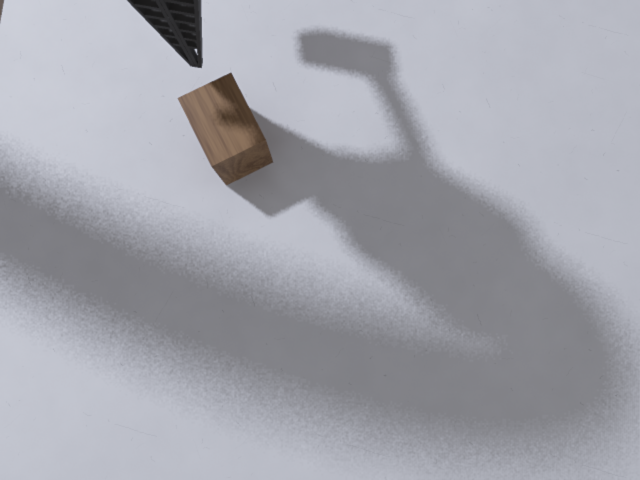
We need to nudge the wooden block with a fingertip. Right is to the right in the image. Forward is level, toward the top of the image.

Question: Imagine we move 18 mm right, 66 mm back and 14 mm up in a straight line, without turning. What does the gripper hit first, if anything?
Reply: The wooden block
